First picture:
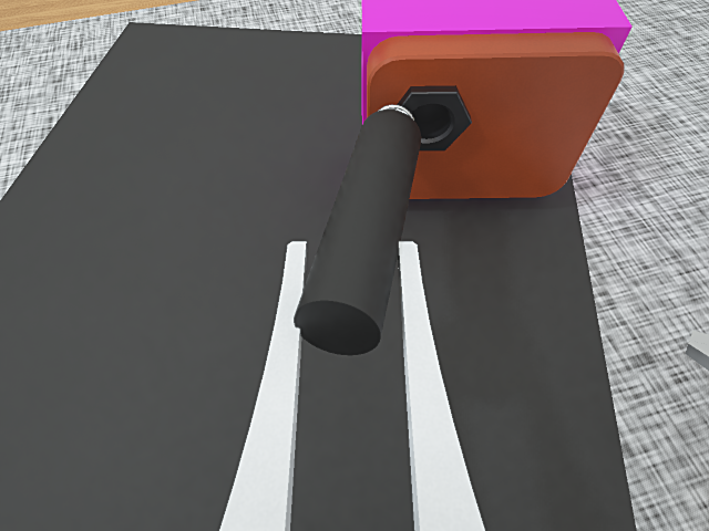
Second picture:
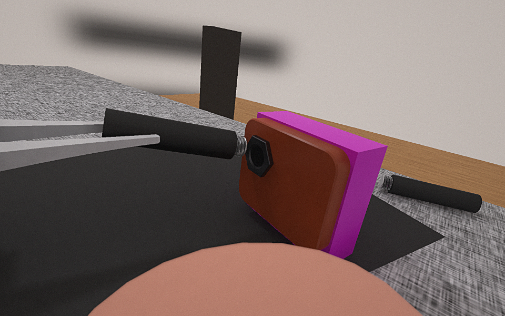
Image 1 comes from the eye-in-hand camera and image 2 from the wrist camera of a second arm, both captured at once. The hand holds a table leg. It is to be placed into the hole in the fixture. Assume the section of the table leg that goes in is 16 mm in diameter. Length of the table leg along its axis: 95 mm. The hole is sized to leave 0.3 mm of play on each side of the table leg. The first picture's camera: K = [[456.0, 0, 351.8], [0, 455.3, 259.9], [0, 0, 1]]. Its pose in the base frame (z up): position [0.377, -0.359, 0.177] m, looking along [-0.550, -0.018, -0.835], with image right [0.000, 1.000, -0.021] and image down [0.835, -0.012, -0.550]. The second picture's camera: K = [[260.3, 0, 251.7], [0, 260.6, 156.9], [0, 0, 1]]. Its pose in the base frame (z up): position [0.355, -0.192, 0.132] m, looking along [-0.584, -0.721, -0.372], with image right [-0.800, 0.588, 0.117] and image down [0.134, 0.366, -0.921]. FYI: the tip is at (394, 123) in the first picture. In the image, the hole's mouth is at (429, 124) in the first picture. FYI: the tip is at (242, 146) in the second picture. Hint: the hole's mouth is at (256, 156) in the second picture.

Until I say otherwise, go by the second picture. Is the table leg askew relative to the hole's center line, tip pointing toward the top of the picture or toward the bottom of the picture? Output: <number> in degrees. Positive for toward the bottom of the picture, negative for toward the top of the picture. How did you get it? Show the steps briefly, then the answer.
Tip at (242, 146)
50 mm back along its center line: (178, 136)
If it were straight, that would be at (181, 155)
The difference has a component of 19.2 px toward the top of the picture
At about 1.49 px/mm, that's 19.2 / 1.49 = 12.9 mm
Its back end leans asin(12.9 / 50) = 15° that way, so its tip points toward the bottom of the picture
=> +15
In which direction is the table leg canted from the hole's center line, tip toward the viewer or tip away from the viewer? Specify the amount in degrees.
toward, 6 deg
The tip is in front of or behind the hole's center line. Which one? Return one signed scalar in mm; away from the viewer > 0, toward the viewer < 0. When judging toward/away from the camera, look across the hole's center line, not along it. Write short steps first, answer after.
The second picture: tip at (242, 146), hole at (256, 156)
The first picture: tip at (394, 123), hole at (429, 124)
Let g be the gap along the axis, d the offset away from the second picture's camera, and s the offset downward in the second picture
s ≈ -8.7 mm
In the second picture it looks 9.0 mm out along the axis: 0.8 g + 0.6 d + 0.02 s = 9.0
In the first picture it looks -12.7 mm across the axis (right is positive): -0.98 d + 0.22 s = -12.7
Solving: g = 3.2 mm, d = 11.0 mm
=> +11.0
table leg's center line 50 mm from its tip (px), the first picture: (370, 207)
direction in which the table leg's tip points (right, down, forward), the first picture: [0.20, -0.70, 0.69]
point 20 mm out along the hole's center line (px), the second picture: (233, 160)
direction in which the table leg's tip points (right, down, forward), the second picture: [0.86, 0.12, 0.49]
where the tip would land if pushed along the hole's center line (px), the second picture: (246, 146)
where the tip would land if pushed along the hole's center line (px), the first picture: (393, 118)
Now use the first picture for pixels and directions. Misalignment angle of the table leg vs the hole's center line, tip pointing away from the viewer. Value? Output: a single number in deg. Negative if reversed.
+13
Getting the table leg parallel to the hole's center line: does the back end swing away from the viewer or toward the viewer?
away
